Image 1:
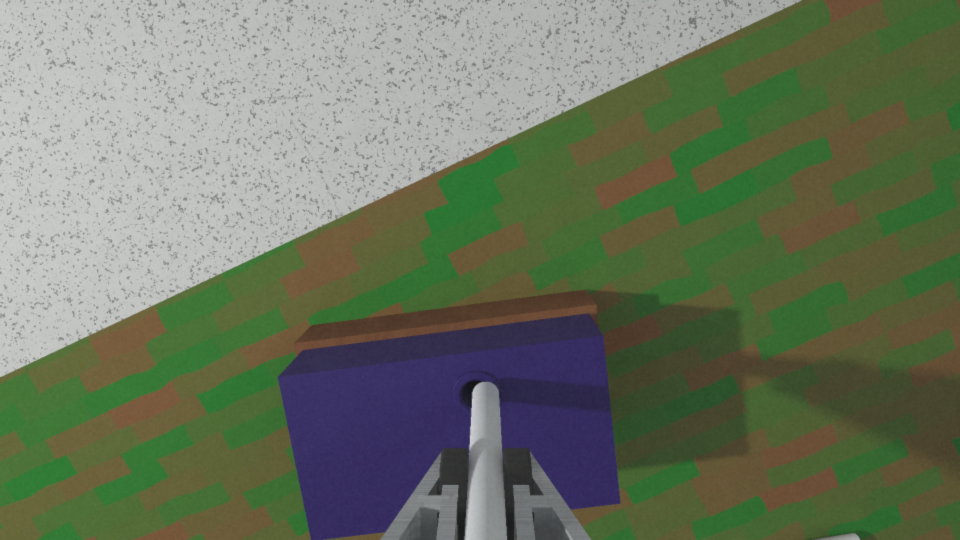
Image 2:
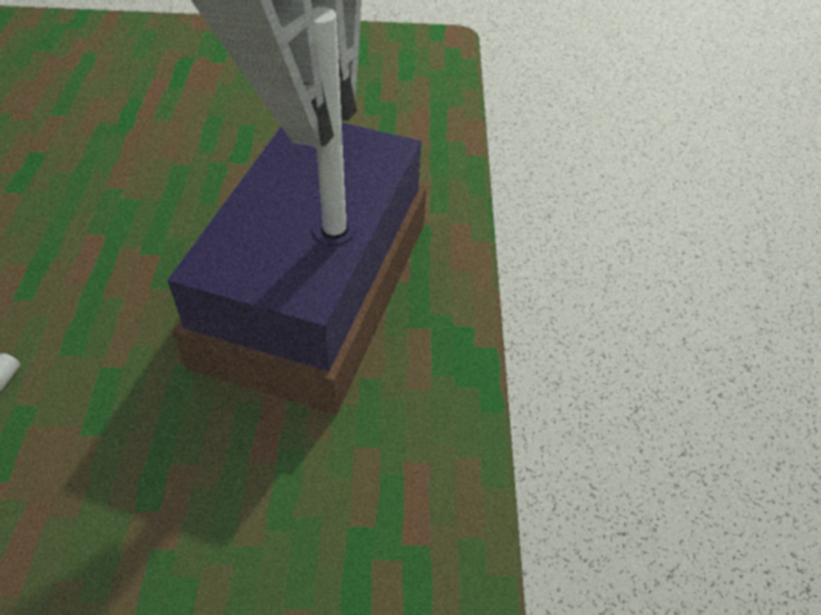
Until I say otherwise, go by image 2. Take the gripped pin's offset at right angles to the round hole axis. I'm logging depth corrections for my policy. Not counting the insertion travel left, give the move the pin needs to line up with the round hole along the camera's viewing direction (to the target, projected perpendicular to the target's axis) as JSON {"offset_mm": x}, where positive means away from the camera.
{"offset_mm": 3.4}
